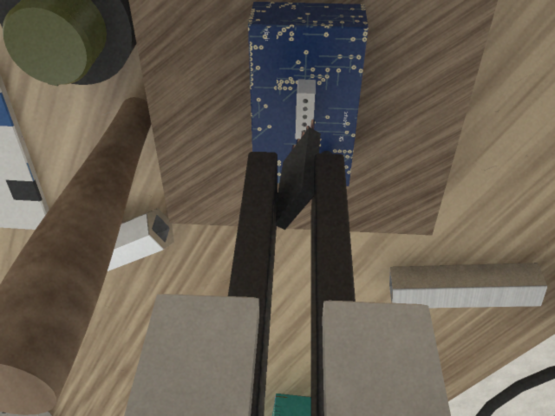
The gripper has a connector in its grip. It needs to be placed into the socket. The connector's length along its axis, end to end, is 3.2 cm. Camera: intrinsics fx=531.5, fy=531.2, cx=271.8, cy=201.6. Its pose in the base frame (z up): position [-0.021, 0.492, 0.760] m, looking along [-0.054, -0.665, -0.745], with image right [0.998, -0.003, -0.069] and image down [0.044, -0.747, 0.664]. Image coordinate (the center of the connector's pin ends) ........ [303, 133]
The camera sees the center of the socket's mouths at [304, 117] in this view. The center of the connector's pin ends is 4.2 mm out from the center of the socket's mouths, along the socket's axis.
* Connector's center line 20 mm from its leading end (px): [297, 178]
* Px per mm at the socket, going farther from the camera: 3.0
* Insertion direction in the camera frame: [0.07, -0.66, 0.74]
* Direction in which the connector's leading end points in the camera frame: [0.12, -0.66, 0.74]
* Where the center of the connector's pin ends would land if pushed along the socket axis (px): [303, 125]
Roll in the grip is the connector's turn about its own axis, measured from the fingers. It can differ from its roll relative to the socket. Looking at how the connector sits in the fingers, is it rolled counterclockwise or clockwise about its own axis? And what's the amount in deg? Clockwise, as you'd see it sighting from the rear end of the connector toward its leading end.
29.4° clockwise
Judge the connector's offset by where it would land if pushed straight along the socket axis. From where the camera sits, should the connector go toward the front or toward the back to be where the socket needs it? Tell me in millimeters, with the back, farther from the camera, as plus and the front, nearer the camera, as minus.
-2.7 mm
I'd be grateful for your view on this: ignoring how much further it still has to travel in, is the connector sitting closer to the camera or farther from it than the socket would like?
farther
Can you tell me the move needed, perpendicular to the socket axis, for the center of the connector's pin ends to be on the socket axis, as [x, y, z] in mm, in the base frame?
[0.2, 2.7, 0.0]
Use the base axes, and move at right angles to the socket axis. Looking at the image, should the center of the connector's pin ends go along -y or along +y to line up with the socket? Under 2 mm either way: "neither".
+y
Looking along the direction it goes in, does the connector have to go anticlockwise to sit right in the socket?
Yes
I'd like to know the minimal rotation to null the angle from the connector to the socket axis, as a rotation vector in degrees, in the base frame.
[0, 3, 0]
